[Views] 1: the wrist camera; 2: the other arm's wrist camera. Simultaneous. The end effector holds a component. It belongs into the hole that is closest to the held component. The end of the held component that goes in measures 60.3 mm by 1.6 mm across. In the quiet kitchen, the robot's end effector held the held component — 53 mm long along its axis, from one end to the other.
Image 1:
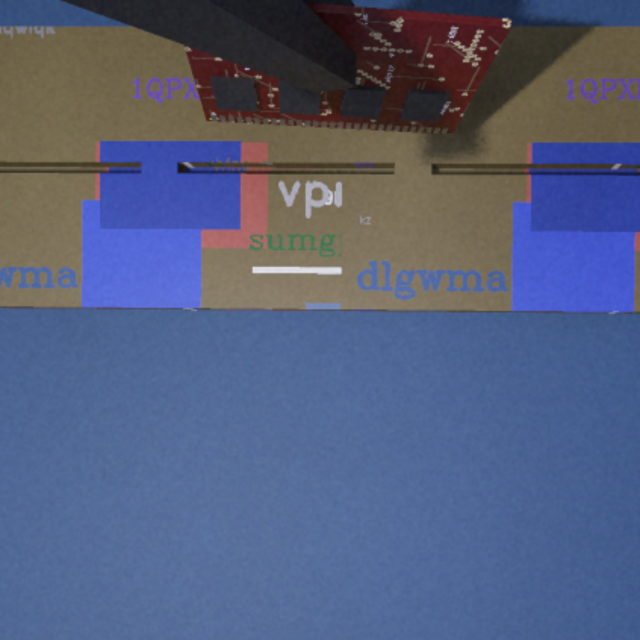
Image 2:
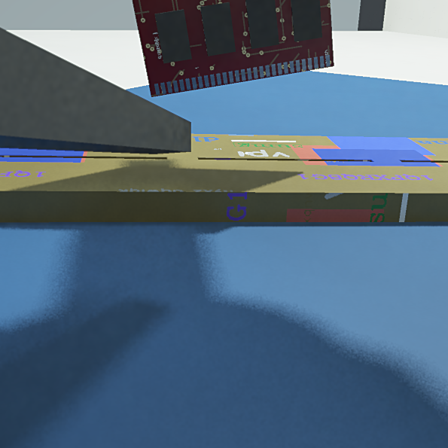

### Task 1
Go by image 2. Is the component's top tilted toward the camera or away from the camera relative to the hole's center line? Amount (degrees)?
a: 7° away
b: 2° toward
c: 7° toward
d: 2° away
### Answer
c
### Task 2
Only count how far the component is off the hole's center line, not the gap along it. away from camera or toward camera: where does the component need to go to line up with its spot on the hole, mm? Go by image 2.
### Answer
away from camera, 7.0 mm
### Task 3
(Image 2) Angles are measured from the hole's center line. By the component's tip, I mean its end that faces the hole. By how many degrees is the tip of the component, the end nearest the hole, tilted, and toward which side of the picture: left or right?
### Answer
10° to the right
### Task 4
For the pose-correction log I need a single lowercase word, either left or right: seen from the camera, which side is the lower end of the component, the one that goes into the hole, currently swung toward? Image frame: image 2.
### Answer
right
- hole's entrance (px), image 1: [285, 168]
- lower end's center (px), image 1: [332, 125]
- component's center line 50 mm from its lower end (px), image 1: [346, 17]
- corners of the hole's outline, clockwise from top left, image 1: [177, 162], [394, 163], [394, 173], [177, 173]
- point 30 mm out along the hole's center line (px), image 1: [260, 137]
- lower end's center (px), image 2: [243, 81]
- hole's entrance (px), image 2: [286, 159]
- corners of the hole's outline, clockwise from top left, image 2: [197, 157], [370, 159], [373, 161], [198, 159]
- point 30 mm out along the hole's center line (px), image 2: [293, 70]
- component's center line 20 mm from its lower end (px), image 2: [235, 16]
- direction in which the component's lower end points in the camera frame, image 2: [0.13, 0.86, 0.49]
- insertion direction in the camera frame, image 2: [-0.05, 0.92, 0.39]
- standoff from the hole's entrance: 26.6 mm
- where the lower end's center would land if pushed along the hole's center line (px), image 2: [239, 161]
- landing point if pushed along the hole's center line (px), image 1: [345, 153]
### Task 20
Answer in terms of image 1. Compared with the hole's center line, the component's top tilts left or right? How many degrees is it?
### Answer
right, 11°
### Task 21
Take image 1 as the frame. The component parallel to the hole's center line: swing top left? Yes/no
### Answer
yes
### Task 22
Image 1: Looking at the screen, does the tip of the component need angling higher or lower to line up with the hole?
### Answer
Higher
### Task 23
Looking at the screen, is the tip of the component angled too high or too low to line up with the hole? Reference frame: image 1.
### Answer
Too low
